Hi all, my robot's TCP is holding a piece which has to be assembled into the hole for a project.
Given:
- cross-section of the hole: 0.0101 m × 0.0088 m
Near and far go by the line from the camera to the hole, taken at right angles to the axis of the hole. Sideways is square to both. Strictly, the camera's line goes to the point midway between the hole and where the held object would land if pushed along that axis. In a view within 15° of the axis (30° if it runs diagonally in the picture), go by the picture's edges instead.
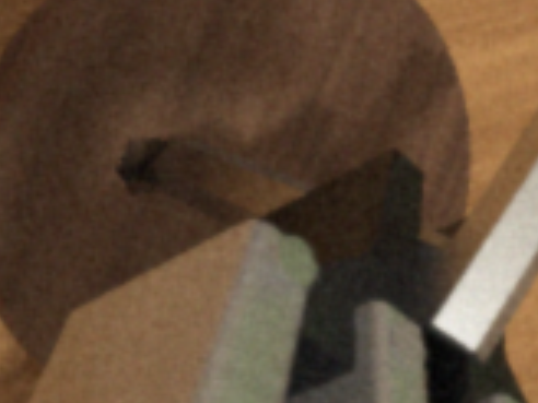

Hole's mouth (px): x=147, y=166
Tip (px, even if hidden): x=181, y=166
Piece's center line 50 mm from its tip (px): x=343, y=238
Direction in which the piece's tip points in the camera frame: [-0.63, -0.13, 0.77]
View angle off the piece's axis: 25 deg
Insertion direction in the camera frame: [-0.64, -0.11, 0.76]
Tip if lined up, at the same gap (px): x=165, y=173
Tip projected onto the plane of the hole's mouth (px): x=163, y=159
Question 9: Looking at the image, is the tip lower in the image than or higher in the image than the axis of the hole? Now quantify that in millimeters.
Higher, 2 mm
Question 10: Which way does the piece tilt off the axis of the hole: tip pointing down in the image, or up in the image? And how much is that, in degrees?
Up, 1 deg
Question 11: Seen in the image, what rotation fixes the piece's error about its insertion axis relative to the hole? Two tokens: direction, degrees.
anticlockwise 14
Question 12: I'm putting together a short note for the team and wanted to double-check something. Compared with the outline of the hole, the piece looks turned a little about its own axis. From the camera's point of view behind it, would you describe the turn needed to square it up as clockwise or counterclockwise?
Counterclockwise
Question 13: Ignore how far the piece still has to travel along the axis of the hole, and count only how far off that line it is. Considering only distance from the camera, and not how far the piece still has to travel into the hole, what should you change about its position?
Move it closer to the camera
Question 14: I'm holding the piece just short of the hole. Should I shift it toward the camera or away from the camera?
I should shift it toward the camera.
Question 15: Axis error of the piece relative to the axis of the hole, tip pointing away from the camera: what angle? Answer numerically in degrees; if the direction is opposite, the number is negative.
0
